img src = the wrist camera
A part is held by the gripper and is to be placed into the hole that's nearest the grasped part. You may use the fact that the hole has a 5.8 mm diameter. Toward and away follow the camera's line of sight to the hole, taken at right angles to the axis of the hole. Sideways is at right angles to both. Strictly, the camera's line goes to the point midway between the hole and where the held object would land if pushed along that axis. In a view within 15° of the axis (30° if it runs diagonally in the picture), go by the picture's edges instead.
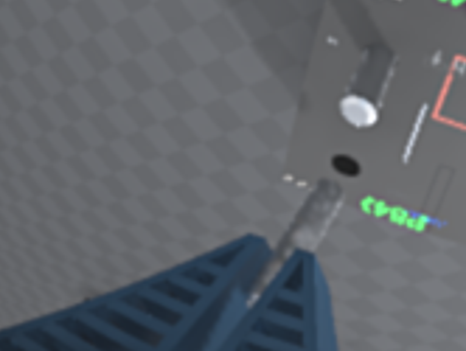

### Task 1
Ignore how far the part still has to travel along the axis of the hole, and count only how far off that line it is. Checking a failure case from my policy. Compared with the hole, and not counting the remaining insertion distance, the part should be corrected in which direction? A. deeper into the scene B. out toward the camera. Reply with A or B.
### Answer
A

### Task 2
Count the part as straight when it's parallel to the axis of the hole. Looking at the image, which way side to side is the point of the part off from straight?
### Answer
Right

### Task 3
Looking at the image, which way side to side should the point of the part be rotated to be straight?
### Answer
Left

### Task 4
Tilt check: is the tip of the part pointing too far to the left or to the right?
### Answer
right

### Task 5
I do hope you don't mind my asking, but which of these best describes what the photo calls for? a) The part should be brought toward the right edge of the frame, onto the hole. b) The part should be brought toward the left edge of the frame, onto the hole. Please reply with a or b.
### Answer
a

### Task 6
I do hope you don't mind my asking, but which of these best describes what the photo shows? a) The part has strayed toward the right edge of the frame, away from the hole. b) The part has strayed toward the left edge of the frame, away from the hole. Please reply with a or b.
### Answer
b
